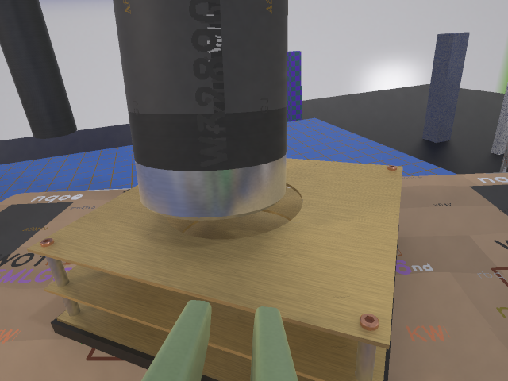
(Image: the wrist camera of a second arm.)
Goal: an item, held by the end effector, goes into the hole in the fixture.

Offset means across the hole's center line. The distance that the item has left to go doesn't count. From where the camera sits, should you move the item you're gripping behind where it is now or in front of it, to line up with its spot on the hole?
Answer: Behind
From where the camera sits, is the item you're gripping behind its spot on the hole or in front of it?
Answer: In front
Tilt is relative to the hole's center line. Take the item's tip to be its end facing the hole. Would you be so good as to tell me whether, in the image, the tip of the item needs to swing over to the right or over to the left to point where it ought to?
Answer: It needs to swing 4° over to the right.
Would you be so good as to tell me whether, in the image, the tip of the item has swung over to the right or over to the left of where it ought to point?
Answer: It has swung 4° over to the left.
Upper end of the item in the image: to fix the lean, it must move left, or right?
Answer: left
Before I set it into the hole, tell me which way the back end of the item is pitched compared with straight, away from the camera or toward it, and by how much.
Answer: Away from the camera by 6°
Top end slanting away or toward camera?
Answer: away
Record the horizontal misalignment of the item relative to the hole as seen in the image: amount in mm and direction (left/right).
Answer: 8.9 mm left
